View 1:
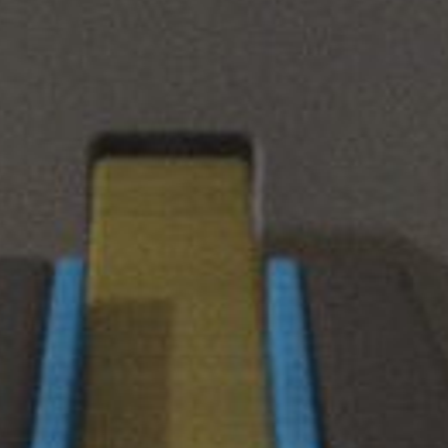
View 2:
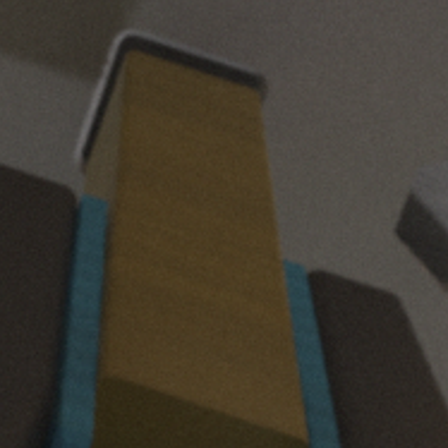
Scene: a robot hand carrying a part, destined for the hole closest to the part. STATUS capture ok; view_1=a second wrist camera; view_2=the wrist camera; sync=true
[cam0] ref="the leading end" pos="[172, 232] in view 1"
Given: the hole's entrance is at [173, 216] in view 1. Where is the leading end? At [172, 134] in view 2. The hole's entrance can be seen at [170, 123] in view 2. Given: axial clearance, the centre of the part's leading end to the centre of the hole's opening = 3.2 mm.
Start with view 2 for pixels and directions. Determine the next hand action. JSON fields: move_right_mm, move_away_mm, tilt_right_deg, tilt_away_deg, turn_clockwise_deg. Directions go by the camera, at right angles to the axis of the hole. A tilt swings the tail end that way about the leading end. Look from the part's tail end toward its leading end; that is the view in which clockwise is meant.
{"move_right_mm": -0.2, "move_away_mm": 0.1, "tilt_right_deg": 0, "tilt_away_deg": 0, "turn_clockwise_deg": 0}
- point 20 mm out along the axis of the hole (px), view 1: [174, 309]
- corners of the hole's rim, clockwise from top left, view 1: [93, 138], [255, 138], [252, 293], [93, 292]
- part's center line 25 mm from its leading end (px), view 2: [172, 256]
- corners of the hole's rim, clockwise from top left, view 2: [123, 32], [264, 79], [216, 212], [76, 166]
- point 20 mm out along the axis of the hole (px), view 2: [170, 213]
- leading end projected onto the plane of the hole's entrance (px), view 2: [172, 121]
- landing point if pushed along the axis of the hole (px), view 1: [171, 218]

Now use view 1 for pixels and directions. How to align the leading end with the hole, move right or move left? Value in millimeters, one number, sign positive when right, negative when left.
0.1
